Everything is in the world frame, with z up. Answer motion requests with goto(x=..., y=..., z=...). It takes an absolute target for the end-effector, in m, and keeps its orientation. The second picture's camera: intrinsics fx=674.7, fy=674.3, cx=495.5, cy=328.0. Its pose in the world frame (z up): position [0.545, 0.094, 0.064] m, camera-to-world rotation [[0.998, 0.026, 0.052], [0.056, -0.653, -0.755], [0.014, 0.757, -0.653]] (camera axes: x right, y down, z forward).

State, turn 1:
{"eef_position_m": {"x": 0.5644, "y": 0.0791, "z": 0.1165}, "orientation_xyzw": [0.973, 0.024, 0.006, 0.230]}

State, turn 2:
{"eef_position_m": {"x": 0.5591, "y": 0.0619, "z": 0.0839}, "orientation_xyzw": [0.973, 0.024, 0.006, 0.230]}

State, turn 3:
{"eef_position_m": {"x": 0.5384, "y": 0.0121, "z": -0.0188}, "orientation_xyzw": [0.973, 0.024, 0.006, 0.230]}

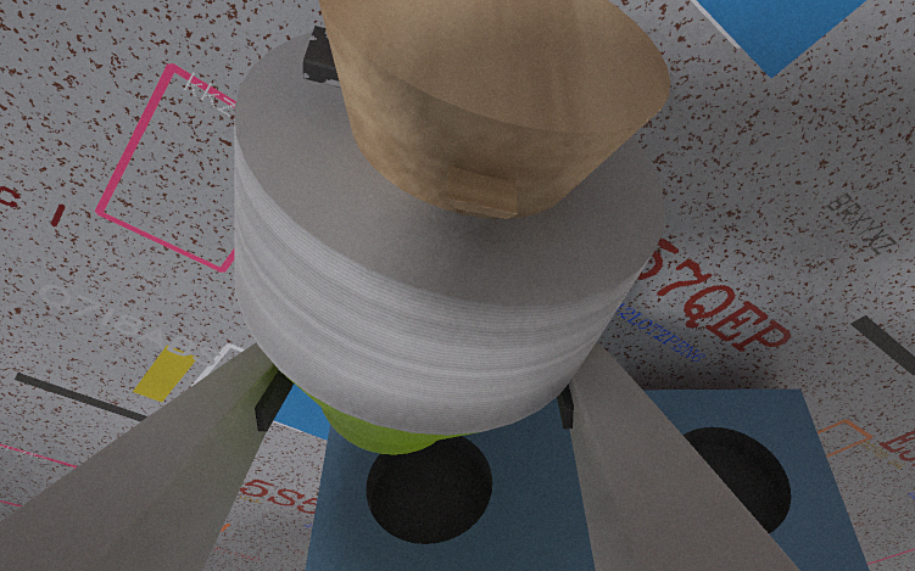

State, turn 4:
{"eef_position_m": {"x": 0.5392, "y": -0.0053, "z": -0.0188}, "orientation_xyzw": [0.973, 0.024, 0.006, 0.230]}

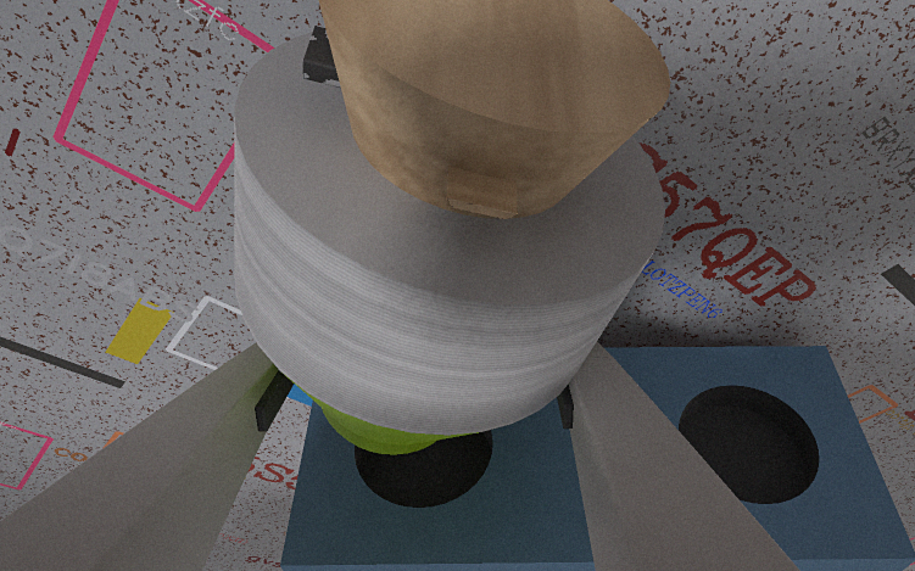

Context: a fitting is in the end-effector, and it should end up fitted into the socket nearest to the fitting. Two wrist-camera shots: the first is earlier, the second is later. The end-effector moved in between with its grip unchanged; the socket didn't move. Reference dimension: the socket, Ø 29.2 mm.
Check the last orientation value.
[0.973, 0.024, 0.006, 0.230]
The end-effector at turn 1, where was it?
{"x": 0.5644, "y": 0.0791, "z": 0.1165}
